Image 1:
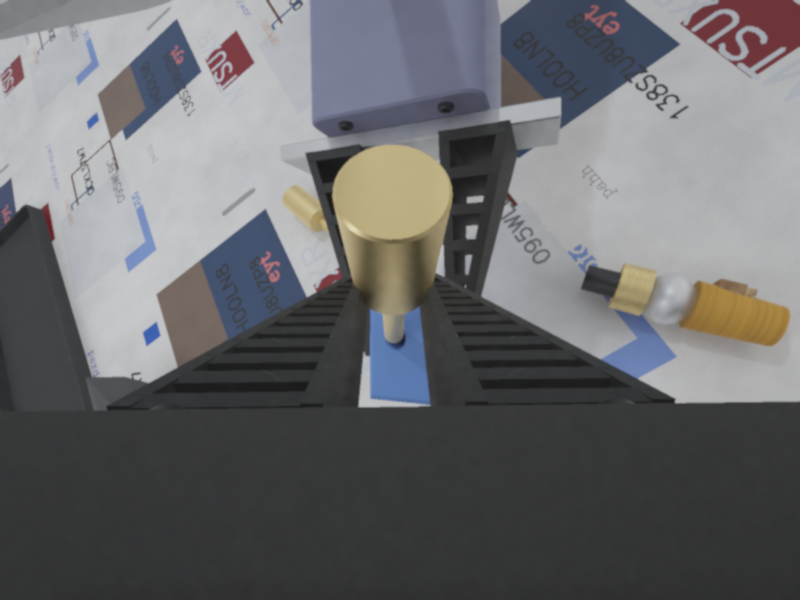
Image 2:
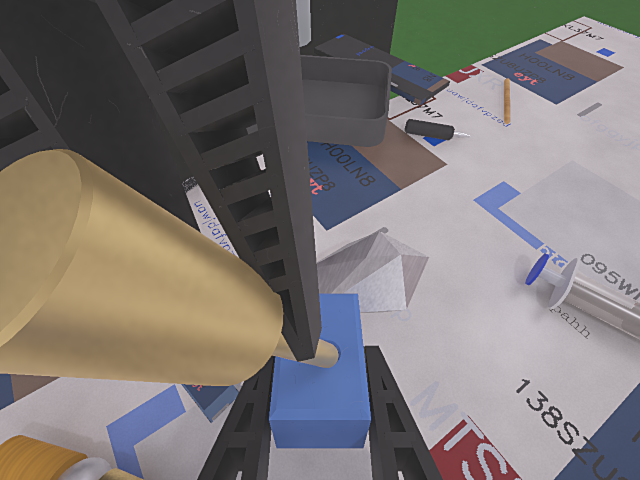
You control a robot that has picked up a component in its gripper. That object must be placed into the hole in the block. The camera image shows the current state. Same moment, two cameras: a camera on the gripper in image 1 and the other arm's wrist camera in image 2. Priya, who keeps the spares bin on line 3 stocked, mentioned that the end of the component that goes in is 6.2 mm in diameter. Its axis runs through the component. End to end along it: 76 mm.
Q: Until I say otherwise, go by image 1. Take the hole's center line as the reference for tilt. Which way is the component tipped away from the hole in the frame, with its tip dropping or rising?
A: dropping

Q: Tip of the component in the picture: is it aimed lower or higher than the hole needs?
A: lower

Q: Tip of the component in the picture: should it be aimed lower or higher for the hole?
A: higher

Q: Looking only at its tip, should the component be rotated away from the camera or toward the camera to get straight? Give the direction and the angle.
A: Toward the camera, 26°

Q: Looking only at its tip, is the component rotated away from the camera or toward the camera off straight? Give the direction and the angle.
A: Away from the camera, 26°

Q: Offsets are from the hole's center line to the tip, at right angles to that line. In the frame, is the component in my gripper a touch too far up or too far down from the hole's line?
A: up
